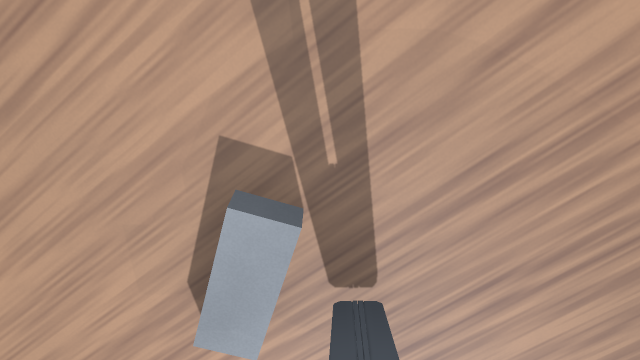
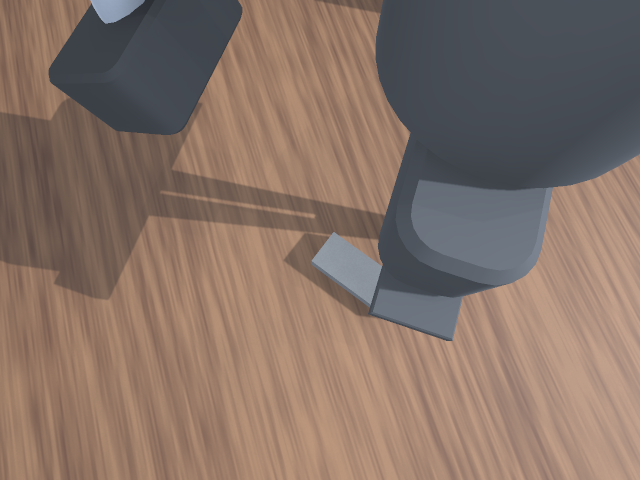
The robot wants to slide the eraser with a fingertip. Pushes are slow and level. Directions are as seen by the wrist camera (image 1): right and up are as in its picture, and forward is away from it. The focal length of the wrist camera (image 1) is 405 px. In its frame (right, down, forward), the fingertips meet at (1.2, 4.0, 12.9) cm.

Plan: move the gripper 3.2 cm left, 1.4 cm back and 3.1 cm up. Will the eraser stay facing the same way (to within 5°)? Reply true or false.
false
